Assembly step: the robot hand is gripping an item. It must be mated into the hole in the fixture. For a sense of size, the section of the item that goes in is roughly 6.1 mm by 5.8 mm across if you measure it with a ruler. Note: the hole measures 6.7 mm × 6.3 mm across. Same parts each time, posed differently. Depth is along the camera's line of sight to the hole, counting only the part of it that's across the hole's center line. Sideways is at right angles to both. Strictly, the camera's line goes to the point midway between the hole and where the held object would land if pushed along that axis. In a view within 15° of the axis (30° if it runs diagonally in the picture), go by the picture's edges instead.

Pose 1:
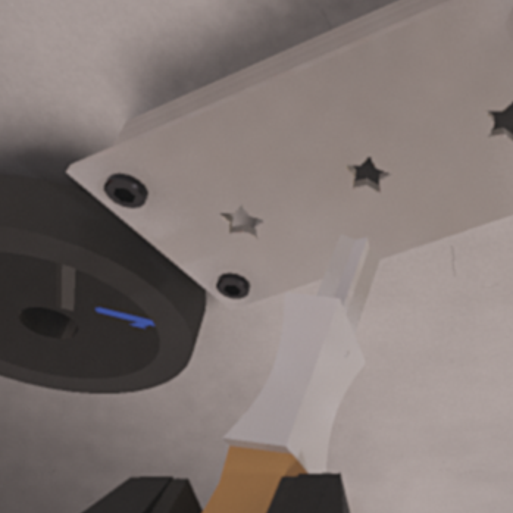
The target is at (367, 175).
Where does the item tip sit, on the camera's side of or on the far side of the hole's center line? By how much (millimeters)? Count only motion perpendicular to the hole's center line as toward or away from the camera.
0.0 mm

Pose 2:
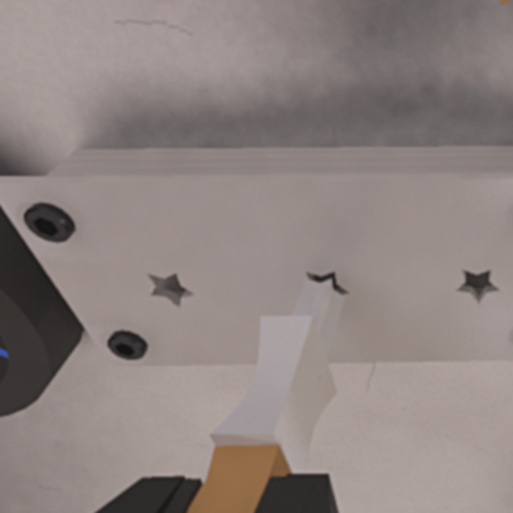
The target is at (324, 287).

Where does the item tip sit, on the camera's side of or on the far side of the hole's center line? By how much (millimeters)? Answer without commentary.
0.0 mm

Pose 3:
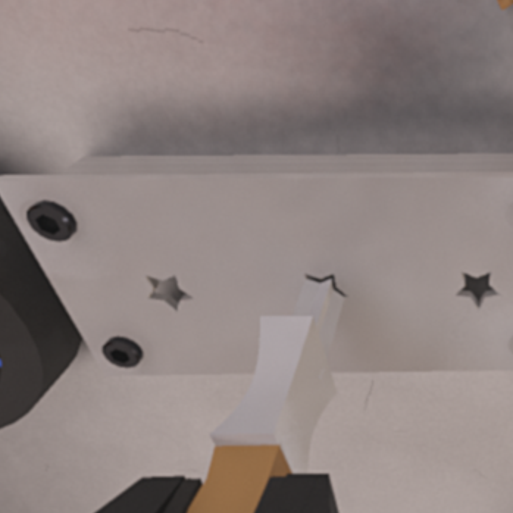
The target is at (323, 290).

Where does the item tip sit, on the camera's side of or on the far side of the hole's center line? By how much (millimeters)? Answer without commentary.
Camera's side, 0.1 mm

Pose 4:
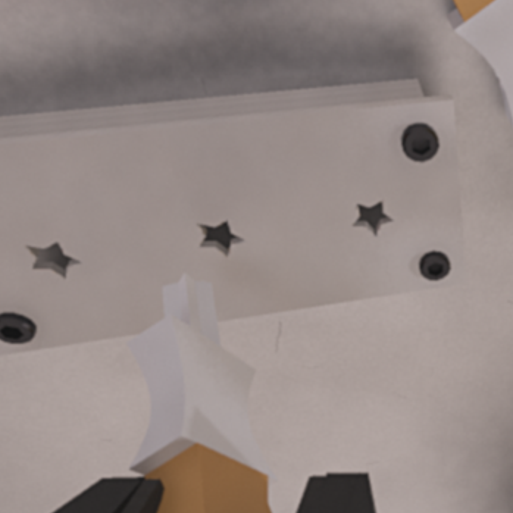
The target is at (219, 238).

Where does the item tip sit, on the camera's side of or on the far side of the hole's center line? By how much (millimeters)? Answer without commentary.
Far side, 2.6 mm

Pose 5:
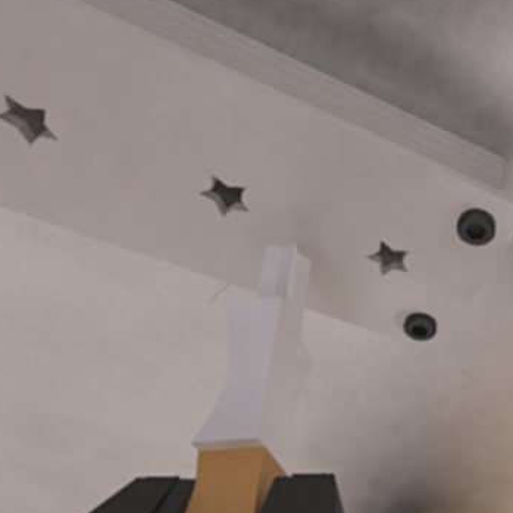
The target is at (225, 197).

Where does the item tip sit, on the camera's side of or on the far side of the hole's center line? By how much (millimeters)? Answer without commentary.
Far side, 1.0 mm

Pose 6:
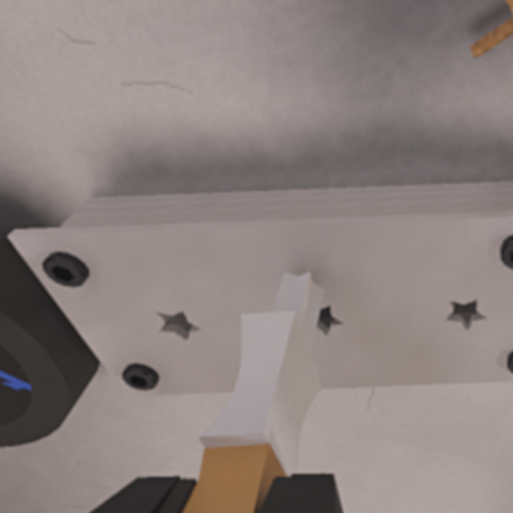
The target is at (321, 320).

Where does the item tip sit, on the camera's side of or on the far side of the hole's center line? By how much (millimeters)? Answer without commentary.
Camera's side, 7.5 mm

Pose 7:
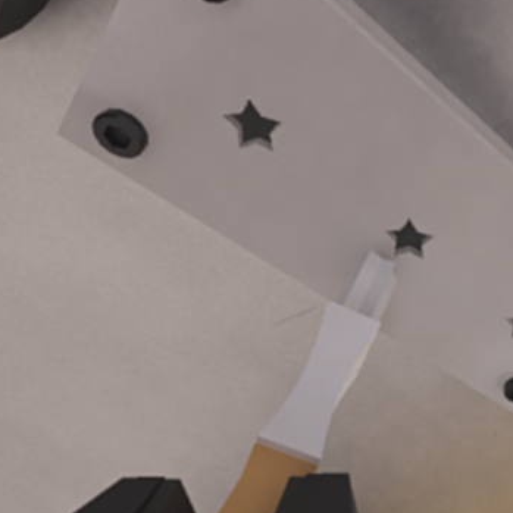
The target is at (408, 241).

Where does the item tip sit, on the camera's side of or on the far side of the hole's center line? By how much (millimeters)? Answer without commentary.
Far side, 4.5 mm

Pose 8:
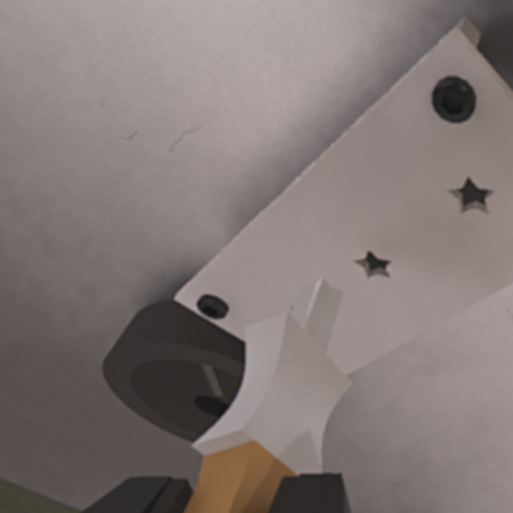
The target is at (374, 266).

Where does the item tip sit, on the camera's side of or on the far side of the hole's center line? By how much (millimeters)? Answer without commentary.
Camera's side, 2.2 mm
